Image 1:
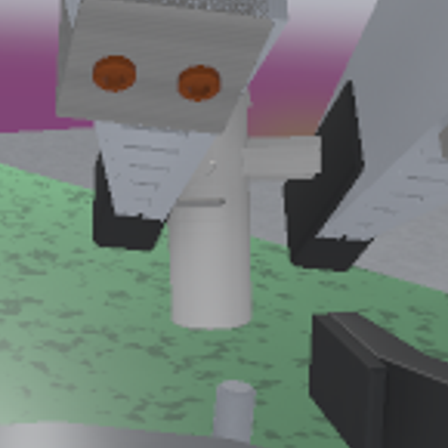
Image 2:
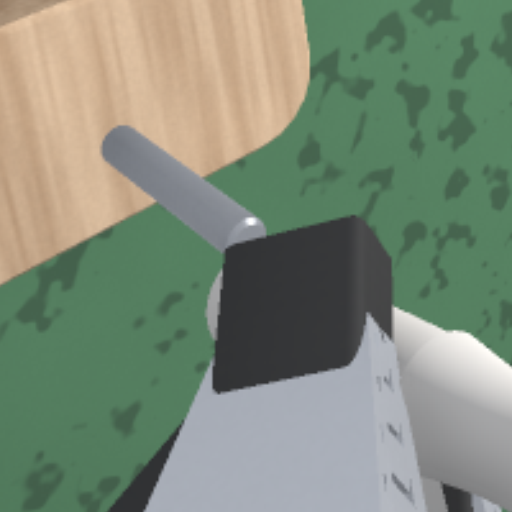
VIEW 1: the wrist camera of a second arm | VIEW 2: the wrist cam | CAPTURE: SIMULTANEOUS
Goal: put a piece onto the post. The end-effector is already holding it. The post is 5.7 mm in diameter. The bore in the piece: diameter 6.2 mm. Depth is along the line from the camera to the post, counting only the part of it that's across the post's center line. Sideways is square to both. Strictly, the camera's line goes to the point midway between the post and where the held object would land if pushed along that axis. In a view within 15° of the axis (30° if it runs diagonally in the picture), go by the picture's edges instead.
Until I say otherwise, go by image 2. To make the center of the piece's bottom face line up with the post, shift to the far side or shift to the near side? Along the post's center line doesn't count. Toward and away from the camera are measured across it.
Far side
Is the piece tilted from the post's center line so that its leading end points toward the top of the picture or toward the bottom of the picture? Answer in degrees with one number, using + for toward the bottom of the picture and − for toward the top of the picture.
7
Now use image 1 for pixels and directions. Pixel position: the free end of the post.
(236, 386)
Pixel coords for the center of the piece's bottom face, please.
(211, 320)
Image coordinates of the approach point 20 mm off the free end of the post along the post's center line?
(250, 257)
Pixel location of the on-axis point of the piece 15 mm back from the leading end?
(208, 215)
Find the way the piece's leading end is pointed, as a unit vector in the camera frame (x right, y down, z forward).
[0.06, 0.99, 0.14]
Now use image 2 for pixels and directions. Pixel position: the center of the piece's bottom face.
(248, 298)
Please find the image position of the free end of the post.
(249, 242)
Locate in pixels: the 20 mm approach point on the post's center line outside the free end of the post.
(354, 321)
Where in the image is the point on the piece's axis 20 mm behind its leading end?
(369, 364)
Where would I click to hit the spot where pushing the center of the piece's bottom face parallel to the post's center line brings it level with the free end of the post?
(189, 250)
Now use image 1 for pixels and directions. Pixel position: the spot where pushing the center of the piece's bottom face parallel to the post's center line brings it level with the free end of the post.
(203, 400)
